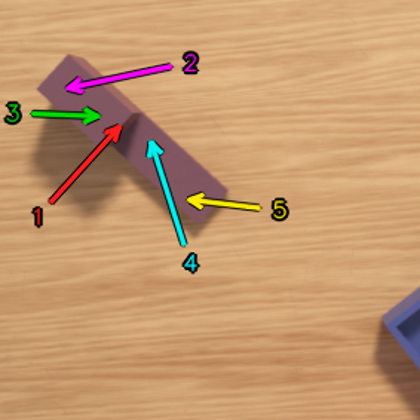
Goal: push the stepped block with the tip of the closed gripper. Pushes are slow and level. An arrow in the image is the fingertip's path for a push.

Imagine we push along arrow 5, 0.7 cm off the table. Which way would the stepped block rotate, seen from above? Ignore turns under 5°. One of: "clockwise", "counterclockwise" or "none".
clockwise
